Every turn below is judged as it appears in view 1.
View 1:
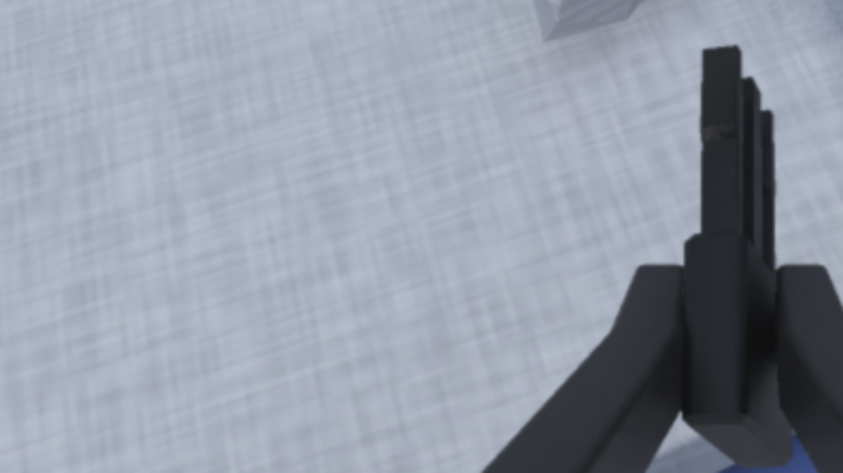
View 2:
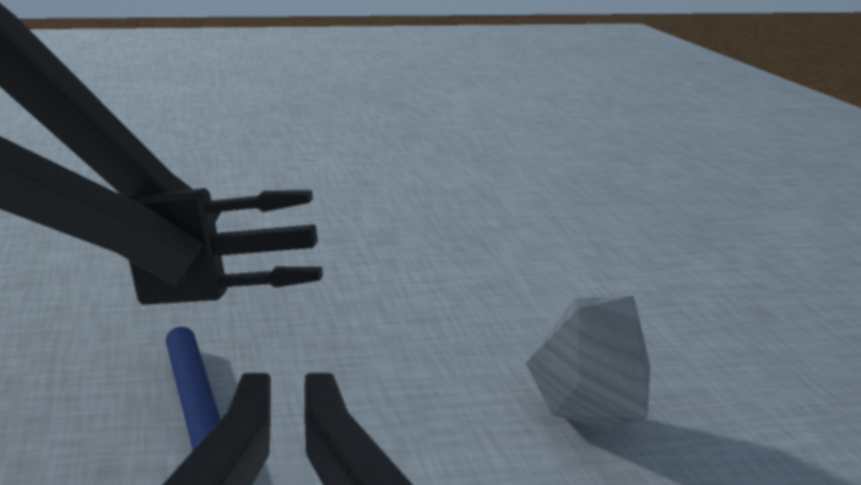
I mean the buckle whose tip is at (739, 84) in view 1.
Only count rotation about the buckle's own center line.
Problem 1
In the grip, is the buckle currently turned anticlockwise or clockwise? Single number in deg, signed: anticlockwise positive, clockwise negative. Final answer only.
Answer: 14
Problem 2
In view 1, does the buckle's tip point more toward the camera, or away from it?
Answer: away
